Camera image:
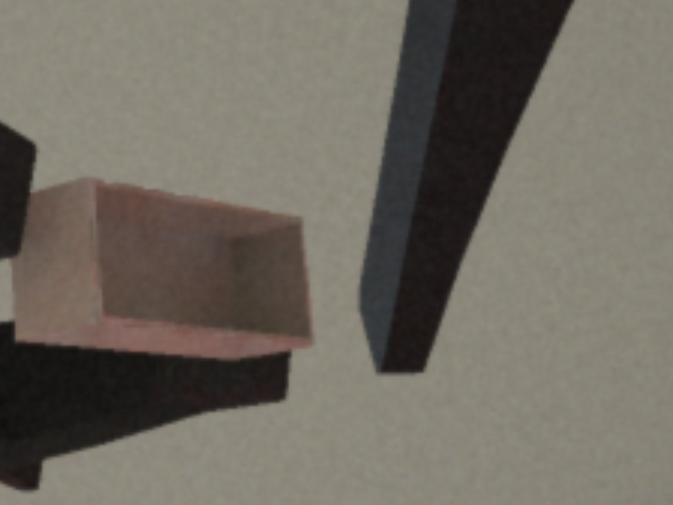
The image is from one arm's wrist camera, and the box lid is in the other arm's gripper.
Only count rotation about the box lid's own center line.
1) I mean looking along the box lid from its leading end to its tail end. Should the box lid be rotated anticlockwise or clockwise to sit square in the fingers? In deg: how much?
17 degrees clockwise

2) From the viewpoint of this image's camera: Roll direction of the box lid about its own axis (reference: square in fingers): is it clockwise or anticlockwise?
Anticlockwise

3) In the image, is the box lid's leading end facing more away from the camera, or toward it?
Toward
